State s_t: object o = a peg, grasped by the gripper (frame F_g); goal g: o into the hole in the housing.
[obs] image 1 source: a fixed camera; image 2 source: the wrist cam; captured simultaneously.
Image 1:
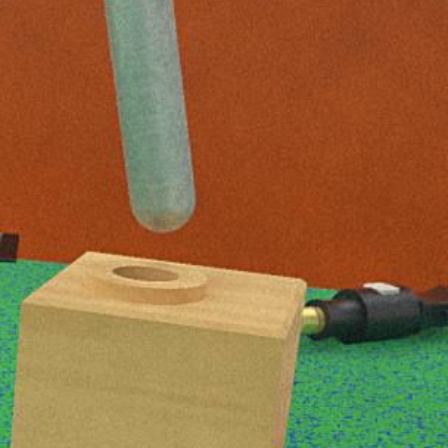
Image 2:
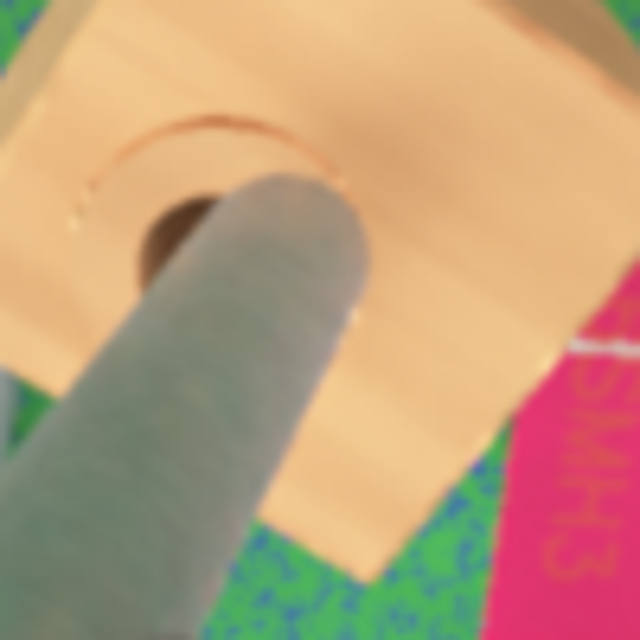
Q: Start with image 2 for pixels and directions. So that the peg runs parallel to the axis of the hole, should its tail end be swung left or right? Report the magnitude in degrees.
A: right, 12.4°
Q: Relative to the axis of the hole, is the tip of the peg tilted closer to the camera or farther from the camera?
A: farther
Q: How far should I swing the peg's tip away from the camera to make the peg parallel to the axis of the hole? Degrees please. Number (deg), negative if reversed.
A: -4.3
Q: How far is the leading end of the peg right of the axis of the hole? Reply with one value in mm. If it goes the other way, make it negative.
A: 7
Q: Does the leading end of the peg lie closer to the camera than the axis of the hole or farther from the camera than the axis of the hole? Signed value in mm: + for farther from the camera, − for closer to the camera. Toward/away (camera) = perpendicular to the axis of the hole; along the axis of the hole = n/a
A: -6
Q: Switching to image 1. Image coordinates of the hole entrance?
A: (145, 273)
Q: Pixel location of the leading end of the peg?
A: (166, 231)
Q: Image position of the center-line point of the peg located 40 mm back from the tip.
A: (144, 49)
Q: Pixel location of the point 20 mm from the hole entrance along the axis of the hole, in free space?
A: (155, 183)
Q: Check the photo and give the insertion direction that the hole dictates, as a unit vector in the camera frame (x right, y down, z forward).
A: [-0.07, 0.94, 0.32]
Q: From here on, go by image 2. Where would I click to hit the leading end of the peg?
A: (299, 235)
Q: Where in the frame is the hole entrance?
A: (217, 271)
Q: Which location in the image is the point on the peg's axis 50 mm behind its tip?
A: (152, 465)
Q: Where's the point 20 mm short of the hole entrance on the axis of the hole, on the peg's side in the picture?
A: (217, 362)
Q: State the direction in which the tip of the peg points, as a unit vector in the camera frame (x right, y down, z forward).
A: [0.29, -0.39, 0.88]
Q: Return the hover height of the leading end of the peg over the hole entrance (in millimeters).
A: 8 mm
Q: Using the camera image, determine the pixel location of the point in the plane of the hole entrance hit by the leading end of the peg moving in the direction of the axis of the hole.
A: (295, 203)
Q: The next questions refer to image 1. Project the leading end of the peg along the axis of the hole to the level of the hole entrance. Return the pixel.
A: (162, 267)
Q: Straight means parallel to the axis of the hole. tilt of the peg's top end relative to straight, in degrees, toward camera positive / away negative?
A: +2.0°
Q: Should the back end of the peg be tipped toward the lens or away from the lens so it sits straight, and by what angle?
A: Away from the lens, 2.0°
